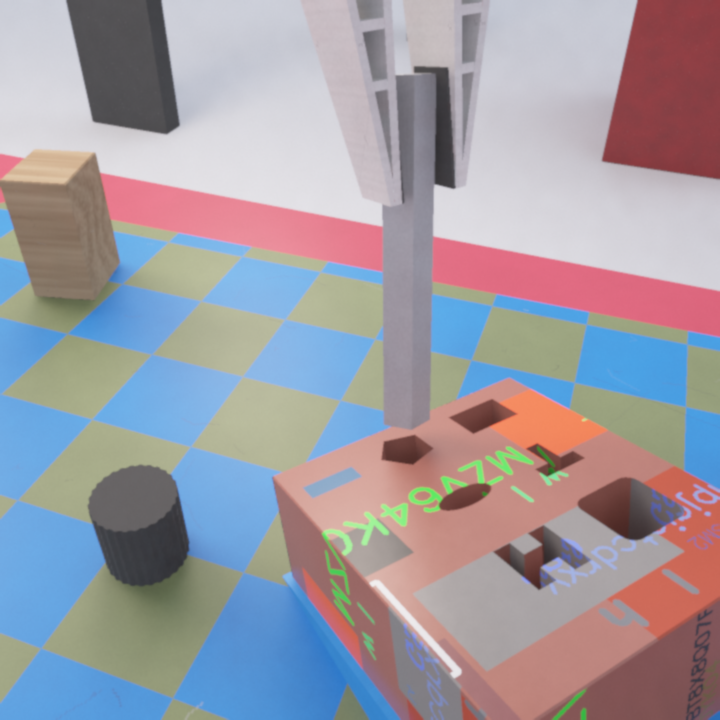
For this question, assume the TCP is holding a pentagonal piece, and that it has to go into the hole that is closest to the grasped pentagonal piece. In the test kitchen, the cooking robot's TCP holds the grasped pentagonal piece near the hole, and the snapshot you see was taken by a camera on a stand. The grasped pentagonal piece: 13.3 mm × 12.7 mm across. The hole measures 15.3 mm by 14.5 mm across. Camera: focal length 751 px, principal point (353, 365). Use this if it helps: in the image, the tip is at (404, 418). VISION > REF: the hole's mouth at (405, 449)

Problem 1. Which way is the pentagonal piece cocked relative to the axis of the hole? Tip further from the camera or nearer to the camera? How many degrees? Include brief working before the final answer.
Tip at (404, 418)
50 mm back along its center line: (405, 244)
If it were straight, that would be at (386, 249)
The difference has a component of 4.9 px further from the camera
At about 1.24 px/mm, that's 4.9 / 1.24 = 4.0 mm
Its rear end leans asin(4.0 / 50) = 5° that way, so its tip points nearer to the camera
=> 5° nearer
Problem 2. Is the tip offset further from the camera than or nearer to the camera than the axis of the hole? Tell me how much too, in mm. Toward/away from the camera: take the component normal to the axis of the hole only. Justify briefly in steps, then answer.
Tip at (404, 418), hole at (405, 449)
Gap along the axis ≈ 7.3 mm
Pushed straight in, it lands at (407, 440)
Its miss has a component of 8.5 px further from the camera
Scale that way ≈ 1.94 px/mm
Offset = 8.5 / 1.94 = 4.4 mm
=> 4.4 mm further
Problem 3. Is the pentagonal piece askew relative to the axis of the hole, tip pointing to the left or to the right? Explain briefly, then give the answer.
Tip at (404, 418)
50 mm back along its center line: (405, 244)
If it were straight, that would be at (386, 249)
The difference has a component of 19.5 px to the right
At about 3.94 px/mm, that's 19.5 / 3.94 = 4.9 mm
Its rear end leans asin(4.9 / 50) = 6° that way, so its tip points to the left
=> Left
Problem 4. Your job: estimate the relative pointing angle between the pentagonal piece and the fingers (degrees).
7
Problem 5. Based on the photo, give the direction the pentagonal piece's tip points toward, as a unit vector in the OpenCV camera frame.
[0.02, 0.92, 0.38]
